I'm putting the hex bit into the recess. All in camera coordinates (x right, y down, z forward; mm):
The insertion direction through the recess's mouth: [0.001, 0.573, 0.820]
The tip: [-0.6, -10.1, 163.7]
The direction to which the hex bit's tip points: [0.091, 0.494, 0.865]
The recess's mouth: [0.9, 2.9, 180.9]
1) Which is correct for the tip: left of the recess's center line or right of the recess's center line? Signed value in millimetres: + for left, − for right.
1

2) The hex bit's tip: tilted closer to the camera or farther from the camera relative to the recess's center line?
farther

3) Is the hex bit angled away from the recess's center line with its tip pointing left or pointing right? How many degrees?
5.1 degrees right

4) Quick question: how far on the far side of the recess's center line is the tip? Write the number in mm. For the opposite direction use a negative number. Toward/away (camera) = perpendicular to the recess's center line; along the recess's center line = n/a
1
